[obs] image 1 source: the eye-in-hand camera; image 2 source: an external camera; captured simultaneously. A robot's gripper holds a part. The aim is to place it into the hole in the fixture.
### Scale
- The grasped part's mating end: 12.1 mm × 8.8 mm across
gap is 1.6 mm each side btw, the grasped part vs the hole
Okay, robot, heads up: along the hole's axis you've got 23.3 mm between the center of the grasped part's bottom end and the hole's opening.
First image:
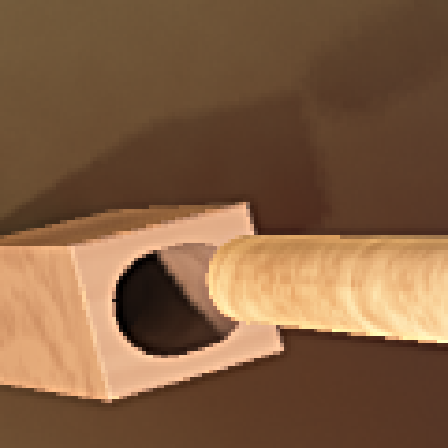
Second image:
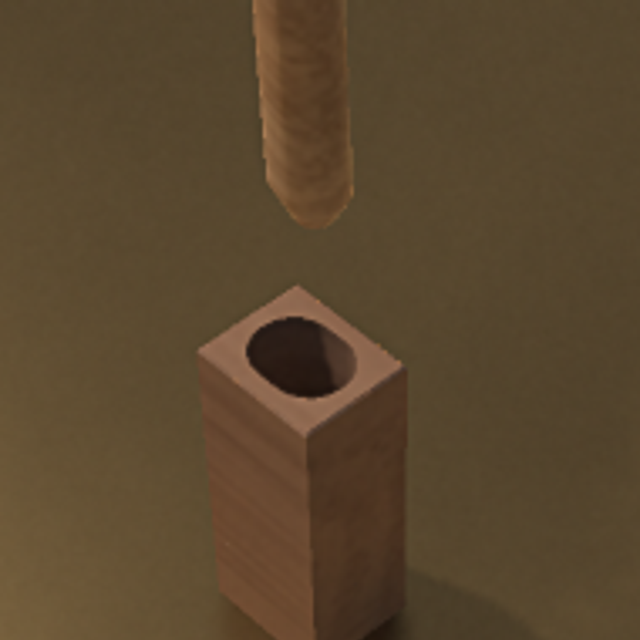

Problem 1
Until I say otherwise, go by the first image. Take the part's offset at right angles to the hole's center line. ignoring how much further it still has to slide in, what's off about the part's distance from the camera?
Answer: it's too close
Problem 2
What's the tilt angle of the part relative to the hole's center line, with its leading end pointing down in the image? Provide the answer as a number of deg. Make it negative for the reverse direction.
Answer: -1
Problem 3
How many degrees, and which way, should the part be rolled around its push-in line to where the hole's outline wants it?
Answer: 15° counterclockwise.
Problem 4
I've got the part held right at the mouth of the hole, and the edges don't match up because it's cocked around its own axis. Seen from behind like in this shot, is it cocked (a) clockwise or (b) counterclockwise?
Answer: a
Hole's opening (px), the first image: (180, 299)
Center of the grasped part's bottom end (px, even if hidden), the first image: (251, 277)
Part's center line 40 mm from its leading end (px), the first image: (415, 287)
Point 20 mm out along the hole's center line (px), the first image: (246, 302)
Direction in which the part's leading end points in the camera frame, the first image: [-0.57, -0.03, 0.82]
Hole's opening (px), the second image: (301, 357)
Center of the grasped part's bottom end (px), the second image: (311, 208)
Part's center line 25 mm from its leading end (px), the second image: (300, 38)
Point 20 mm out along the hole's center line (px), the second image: (296, 240)
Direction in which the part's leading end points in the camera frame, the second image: [0.01, 0.56, 0.83]
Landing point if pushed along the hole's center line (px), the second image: (316, 346)
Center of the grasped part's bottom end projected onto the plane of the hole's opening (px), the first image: (174, 276)
